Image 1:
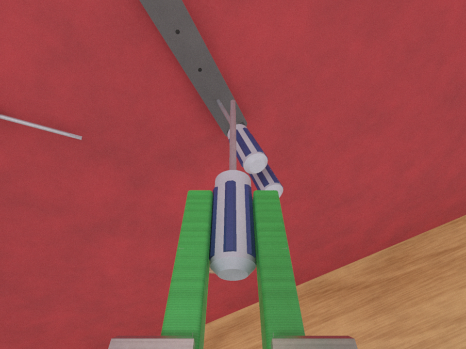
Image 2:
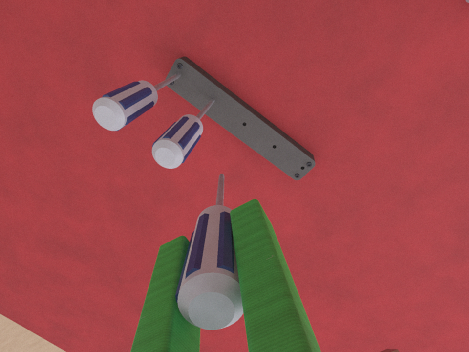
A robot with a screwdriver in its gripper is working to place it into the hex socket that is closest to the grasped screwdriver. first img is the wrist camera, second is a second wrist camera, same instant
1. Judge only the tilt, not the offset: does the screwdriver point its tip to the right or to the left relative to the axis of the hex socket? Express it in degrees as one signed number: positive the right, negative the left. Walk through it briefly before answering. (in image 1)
Tip at (232, 101)
50 mm back along its center line: (232, 153)
If it were straight, that would be at (260, 140)
The difference has a component of 25.5 px to the left
At about 1.85 px/mm, that's 25.5 / 1.85 = 13.8 mm
Its back end leans asin(13.8 / 50) = 16° that way, so its tip points to the right
Answer: 16
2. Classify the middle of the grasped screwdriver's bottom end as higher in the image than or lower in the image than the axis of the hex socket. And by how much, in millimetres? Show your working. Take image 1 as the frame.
Tip at (232, 101), hex socket at (199, 69)
Gap along the axis ≈ 80.8 mm
Pushed straight in, it lands at (207, 65)
Its miss has a component of 3.8 px toward the top of the picture
Scale that way ≈ 1.16 px/mm
Offset = 3.8 / 1.16 = 3.3 mm
Answer: 3.3 mm higher
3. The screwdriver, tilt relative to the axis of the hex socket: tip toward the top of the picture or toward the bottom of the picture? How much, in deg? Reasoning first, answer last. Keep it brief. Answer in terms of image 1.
Tip at (232, 101)
50 mm back along its center line: (232, 153)
If it were straight, that would be at (260, 140)
The difference has a component of 11.8 px toward the bottom of the picture
At about 1.61 px/mm, that's 11.8 / 1.61 = 7.3 mm
Its back end leans asin(7.3 / 50) = 8° that way, so its tip points toward the top of the picture
Answer: 8 deg up
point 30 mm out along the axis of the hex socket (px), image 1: (206, 81)
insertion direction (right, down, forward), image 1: [-0.28, -0.61, 0.74]
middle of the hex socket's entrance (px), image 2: (244, 124)
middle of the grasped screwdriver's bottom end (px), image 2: (221, 175)
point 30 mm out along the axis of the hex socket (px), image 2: (239, 137)
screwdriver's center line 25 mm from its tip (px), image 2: (220, 188)
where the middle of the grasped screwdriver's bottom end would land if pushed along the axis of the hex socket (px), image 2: (239, 130)
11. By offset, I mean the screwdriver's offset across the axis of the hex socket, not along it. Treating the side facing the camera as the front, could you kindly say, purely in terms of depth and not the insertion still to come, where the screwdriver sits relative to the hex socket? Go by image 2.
Behind it
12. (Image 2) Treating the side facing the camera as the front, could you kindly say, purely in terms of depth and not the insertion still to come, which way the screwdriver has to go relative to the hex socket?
Toward the front
